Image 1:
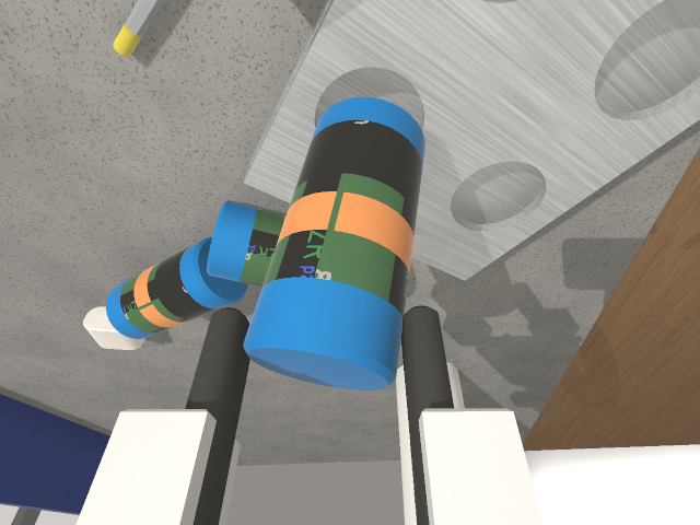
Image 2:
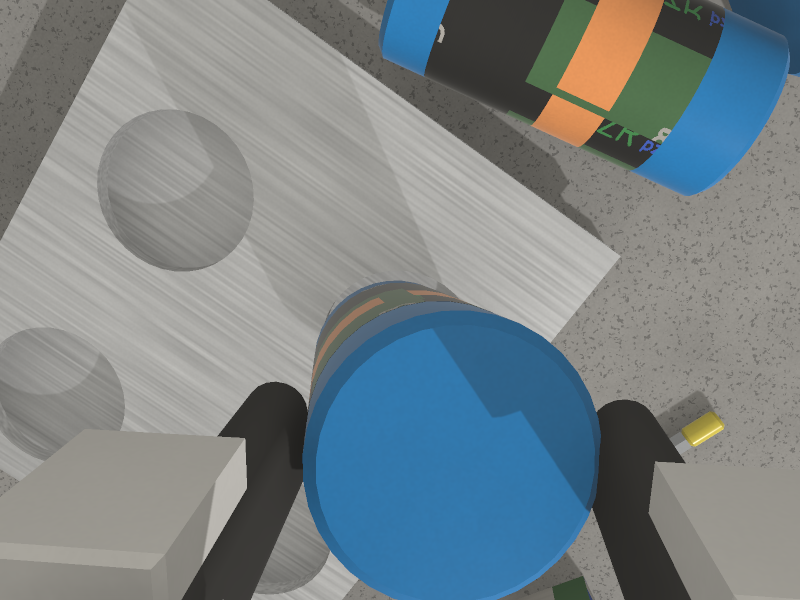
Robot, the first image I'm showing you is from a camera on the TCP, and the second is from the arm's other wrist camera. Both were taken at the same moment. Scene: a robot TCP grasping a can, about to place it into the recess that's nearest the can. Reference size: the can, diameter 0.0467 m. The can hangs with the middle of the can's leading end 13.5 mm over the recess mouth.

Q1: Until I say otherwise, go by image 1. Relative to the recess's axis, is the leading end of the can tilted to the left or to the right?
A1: Right

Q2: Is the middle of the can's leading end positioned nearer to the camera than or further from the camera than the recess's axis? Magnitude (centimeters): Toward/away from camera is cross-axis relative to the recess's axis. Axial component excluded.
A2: 0.1 cm further

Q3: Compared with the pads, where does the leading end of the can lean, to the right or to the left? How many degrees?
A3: 11° right

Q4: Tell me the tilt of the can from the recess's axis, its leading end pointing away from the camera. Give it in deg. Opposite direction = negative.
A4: -10

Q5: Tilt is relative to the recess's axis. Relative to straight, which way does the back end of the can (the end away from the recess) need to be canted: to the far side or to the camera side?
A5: Camera side
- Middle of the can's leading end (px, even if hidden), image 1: (370, 142)
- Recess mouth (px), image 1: (369, 124)
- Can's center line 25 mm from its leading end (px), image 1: (359, 187)
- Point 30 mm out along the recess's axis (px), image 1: (371, 164)
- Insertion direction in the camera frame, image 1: [0.01, -0.77, 0.63]
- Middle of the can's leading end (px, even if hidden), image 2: (394, 359)
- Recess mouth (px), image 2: (398, 347)
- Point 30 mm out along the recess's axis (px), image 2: (389, 381)
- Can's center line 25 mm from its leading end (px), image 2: (404, 375)
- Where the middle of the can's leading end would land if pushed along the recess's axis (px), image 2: (398, 345)
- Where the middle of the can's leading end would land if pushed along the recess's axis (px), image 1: (369, 125)
